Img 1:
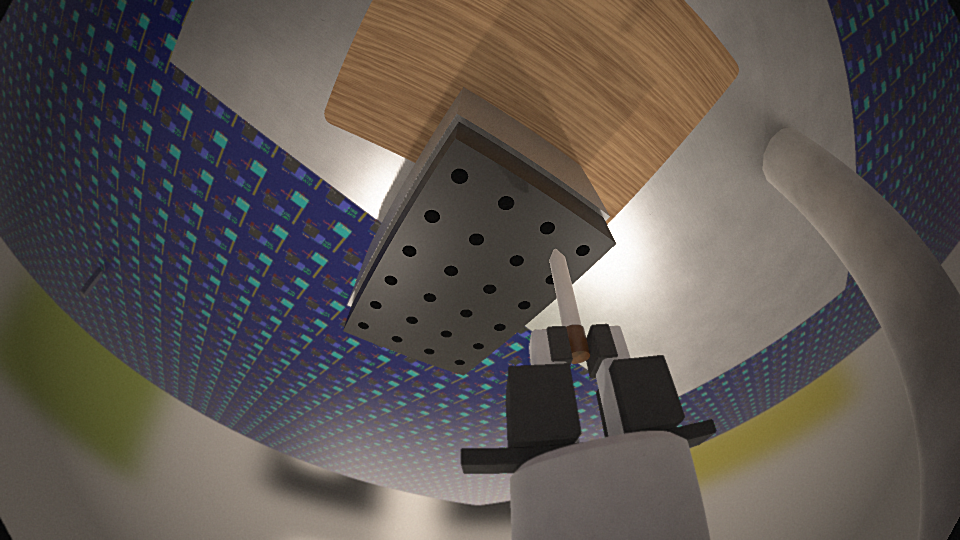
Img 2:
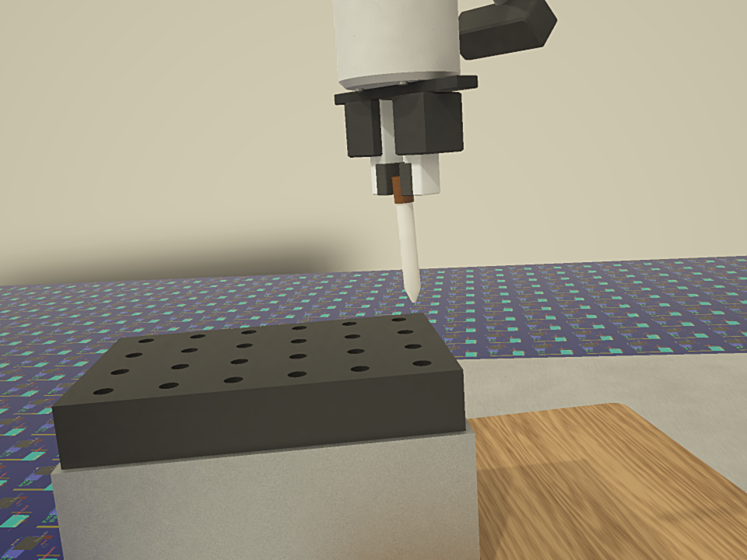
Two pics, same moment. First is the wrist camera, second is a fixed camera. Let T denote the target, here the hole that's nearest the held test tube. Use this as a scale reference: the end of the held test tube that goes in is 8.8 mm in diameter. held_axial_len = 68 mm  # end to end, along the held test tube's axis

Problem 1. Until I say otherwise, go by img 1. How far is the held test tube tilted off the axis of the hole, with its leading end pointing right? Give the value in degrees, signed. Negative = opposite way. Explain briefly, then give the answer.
Leading end at (555, 250)
50 mm back along its center line: (571, 323)
If it were straight, that would be at (572, 319)
The difference has a component of 2.4 px left
At about 2.2 px/mm, that's 2.4 / 2.2 = 1.1 mm
Its back end leans asin(1.1 / 50) = 1° that way, so its leading end points right
So: 1

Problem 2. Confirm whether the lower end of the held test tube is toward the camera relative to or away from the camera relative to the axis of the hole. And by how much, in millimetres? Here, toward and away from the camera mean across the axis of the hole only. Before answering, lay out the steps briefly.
Img 1: leading end at (555, 250), hole at (547, 228)
Img 2: leading end at (414, 301), hole at (413, 346)
Let g be the gap along the axis, d the offset away from img 1's camera, and s the offset to the right in img 1
s ≈ 0.9 mm
In img 1 it looks 12.9 mm out along the axis: 0.59 g + 0.81 d = 12.9
In img 2 it looks 24.1 mm out along the axis: 0.96 g - 0.24 d - 0.14 s = 24.1
Solving: g = 24.7 mm, d = -2.1 mm
So: toward, 2.1 mm

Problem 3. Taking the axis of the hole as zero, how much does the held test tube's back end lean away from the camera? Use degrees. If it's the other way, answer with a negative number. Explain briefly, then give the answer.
If it were straight, the held test tube would be seen about 40° from end-on
It's seen about 43° from end-on
Its back end leans 43 - 40 = 3° away from the camera, so its leading end points toward the camera
So: 3
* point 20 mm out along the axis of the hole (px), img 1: (552, 248)
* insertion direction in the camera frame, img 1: [0.00, -0.67, 0.75]
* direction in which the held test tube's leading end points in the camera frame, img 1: [0.01, -0.70, 0.71]
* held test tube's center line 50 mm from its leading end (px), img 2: (405, 210)
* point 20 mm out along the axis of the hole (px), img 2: (411, 311)
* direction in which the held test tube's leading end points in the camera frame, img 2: [0.10, 0.97, 0.21]
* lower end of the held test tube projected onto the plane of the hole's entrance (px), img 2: (416, 345)
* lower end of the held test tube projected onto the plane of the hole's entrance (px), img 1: (548, 225)
